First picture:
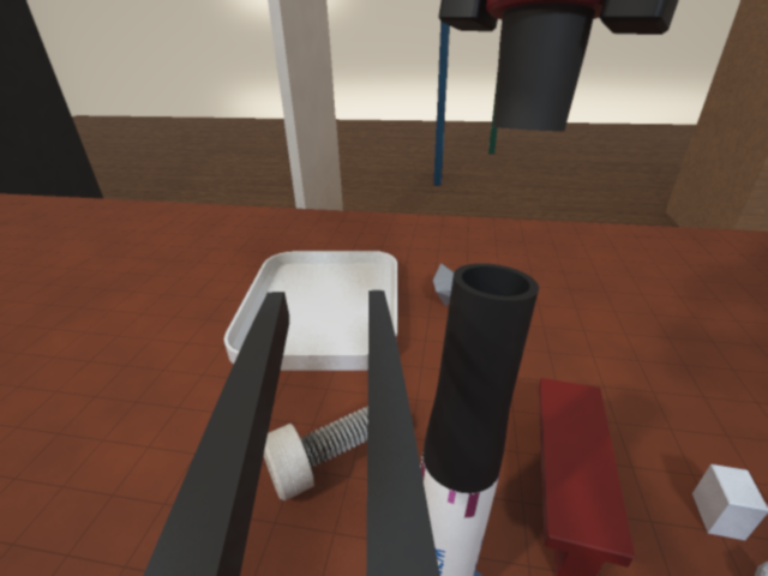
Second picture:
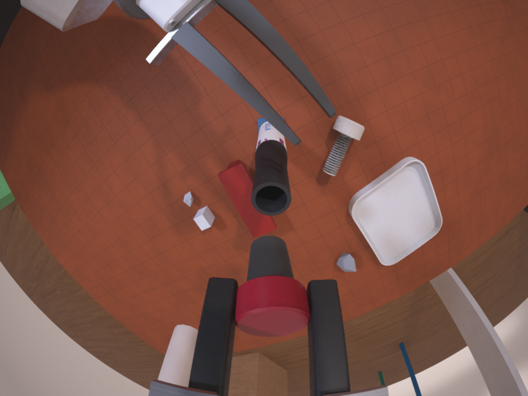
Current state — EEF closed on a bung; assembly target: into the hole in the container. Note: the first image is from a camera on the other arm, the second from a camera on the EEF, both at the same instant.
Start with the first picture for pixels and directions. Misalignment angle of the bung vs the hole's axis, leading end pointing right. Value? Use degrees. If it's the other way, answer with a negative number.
2
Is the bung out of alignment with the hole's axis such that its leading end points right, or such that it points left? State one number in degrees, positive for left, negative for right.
-2
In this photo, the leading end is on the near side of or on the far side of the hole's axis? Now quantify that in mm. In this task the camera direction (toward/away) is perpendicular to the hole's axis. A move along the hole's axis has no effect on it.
0.7 mm to the near side
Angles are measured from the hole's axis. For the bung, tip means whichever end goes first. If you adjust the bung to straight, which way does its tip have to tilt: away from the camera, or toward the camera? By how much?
Away from the camera, 4 degrees
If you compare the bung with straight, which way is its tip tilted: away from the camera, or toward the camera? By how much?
Toward the camera, 4 degrees
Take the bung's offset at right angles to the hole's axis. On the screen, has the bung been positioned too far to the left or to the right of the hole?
It has been positioned too far to the right.
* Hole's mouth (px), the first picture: (495, 280)
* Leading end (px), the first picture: (528, 128)
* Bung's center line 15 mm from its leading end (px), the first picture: (538, 65)
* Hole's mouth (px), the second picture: (271, 199)
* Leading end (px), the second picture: (268, 248)
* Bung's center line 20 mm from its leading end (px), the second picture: (270, 281)
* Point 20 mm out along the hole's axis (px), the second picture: (271, 218)
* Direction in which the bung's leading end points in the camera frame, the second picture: [-0.03, -0.57, 0.82]
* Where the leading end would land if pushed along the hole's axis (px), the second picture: (269, 199)
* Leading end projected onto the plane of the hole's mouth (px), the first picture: (498, 281)
